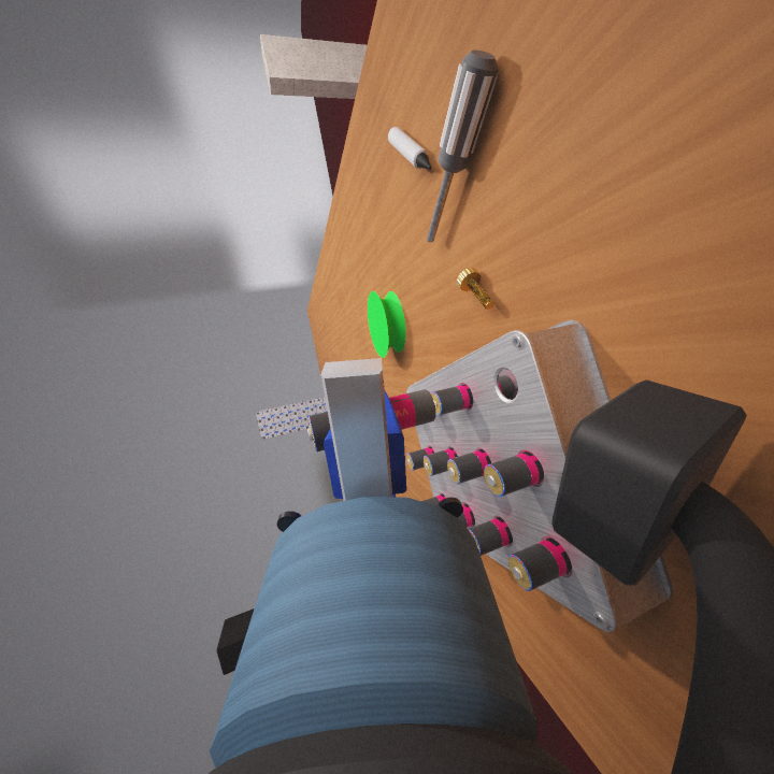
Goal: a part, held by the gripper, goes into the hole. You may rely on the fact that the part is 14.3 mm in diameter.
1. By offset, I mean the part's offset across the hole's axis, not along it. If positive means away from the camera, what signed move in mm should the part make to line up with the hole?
+2.1 mm

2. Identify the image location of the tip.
(428, 405)

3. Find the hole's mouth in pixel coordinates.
(505, 385)

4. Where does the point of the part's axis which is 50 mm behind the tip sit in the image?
(312, 434)

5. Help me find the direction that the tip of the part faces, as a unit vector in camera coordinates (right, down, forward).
[0.94, -0.21, 0.27]

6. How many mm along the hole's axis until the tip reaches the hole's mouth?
41.2 mm

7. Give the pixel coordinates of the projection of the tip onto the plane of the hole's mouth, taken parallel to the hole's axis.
(508, 385)

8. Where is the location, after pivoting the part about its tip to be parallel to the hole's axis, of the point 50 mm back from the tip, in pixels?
(312, 434)
